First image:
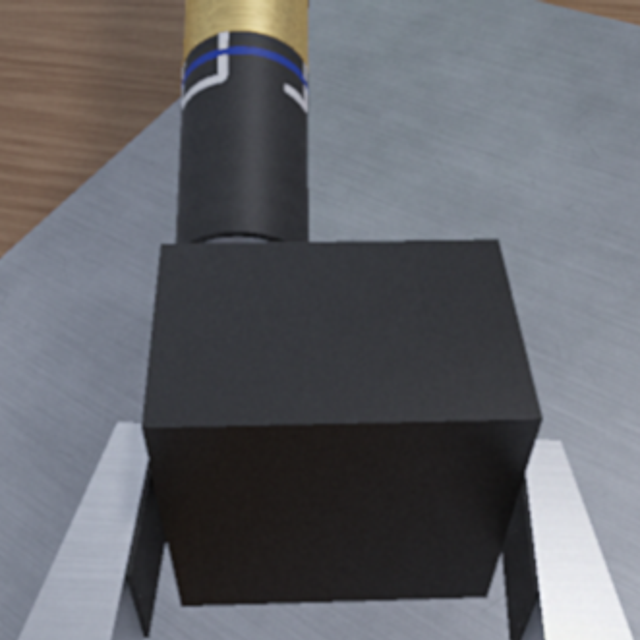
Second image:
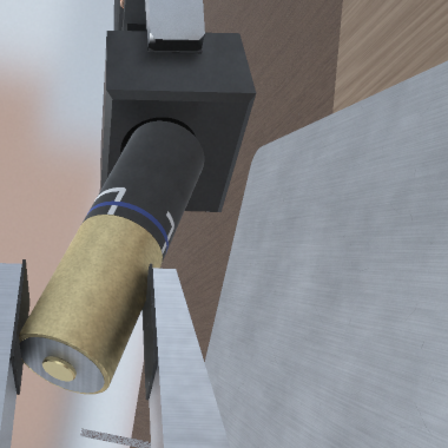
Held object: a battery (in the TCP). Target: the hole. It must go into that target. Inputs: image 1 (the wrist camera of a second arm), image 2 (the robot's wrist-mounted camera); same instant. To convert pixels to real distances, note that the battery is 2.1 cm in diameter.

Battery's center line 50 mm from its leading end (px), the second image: x=97, y=292
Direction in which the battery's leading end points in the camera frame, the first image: [0.01, 0.96, -0.29]
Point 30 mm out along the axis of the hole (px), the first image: x=295, y=198
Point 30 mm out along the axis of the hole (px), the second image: x=164, y=222

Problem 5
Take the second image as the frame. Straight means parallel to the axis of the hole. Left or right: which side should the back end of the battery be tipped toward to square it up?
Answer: Right

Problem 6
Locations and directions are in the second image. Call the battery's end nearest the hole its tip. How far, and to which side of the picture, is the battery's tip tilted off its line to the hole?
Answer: 21° to the right
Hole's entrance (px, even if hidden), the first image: x=299, y=323
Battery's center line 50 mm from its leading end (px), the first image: x=247, y=9
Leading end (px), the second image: x=166, y=153
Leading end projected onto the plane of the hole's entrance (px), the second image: x=163, y=124
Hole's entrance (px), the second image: x=158, y=149

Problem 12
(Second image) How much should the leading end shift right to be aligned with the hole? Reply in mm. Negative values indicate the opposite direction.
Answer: -2.0

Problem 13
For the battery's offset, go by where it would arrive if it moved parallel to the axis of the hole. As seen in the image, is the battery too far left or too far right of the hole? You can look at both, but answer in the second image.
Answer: Too far right

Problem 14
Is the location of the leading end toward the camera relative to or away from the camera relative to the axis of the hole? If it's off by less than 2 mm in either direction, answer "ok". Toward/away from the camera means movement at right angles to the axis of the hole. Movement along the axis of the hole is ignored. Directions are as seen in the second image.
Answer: Toward
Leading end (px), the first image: x=242, y=268
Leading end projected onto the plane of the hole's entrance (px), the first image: x=241, y=325

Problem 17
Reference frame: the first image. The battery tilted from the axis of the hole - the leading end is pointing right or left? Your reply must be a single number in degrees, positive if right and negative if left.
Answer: -1
